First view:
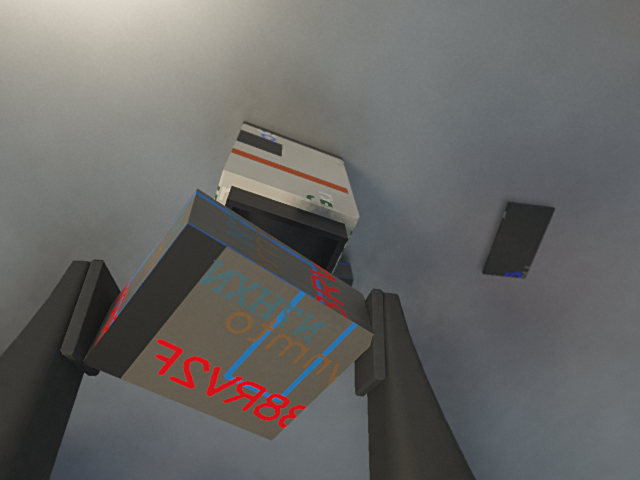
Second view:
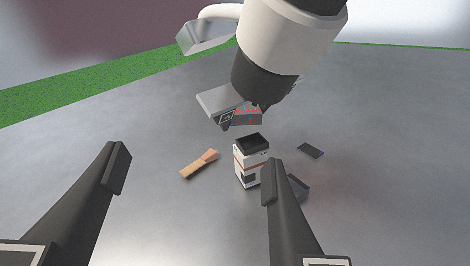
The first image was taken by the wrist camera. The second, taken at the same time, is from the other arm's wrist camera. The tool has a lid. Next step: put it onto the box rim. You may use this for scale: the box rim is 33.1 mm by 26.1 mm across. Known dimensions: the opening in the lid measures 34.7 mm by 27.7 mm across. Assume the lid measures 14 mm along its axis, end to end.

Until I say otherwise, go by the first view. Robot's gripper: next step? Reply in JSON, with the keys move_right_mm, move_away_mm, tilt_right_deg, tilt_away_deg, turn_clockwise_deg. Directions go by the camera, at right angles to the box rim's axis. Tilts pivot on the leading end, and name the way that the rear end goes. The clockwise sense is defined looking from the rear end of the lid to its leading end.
{"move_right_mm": 6.5, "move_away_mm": 7.6, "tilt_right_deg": -5, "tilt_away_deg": 0, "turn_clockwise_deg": -18}

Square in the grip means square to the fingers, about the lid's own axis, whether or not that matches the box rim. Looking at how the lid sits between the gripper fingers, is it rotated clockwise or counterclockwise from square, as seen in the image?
Clockwise
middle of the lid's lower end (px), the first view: (238, 302)
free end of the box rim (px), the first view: (273, 260)
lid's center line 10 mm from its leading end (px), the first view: (237, 335)
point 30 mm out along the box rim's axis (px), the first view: (266, 332)
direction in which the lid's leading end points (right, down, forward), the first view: [-0.13, -0.48, 0.87]
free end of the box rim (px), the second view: (251, 140)
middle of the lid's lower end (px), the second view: (242, 118)
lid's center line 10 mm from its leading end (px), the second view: (242, 110)
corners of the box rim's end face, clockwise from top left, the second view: (235, 139), (258, 131), (268, 142), (244, 150)
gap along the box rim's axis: 30.7 mm
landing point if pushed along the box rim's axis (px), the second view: (243, 140)
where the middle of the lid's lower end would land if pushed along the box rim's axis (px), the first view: (251, 232)

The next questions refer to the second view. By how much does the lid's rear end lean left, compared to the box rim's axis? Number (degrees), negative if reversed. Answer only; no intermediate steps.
-4

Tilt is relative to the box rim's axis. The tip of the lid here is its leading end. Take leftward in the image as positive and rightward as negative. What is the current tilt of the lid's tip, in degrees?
4°
